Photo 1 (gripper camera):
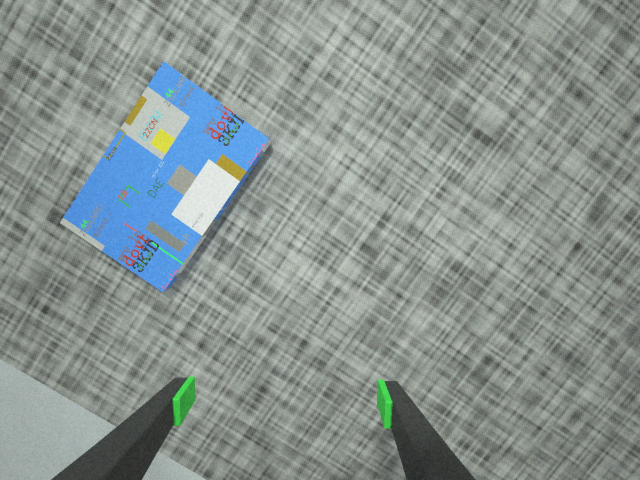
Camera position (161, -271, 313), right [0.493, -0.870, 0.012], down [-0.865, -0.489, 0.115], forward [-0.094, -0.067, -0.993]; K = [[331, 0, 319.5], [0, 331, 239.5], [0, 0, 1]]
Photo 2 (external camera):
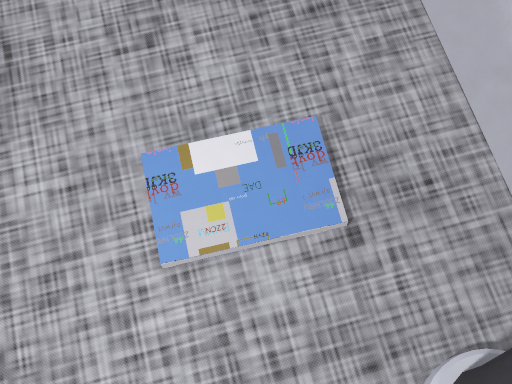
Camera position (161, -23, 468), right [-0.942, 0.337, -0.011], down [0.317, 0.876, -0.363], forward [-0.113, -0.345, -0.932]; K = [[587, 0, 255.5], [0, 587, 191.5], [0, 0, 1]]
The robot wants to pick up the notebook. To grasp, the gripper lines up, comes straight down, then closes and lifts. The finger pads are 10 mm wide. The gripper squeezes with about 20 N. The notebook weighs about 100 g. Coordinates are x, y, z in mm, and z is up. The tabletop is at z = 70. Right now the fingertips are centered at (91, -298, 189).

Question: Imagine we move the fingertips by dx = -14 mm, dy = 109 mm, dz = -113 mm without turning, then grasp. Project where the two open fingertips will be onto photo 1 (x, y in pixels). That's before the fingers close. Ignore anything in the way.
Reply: (107, 246) and (208, 249)

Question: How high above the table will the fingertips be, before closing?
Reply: 7 mm

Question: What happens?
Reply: A finger hits the notebook on the way in.

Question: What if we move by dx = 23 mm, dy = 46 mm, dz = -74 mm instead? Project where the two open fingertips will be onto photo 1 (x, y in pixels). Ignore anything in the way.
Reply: (188, 253) and (308, 256)

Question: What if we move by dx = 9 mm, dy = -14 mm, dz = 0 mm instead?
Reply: (236, 386) and (417, 388)

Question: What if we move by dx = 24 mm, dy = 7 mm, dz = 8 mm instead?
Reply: (199, 336) and (397, 339)

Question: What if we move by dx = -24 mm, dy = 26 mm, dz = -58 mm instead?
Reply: (172, 345) and (298, 347)

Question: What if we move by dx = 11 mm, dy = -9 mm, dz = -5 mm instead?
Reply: (231, 370) and (406, 373)

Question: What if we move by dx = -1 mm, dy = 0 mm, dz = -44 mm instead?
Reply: (224, 343) and (360, 345)

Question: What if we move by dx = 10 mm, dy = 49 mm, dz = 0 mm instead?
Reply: (93, 309) and (281, 312)
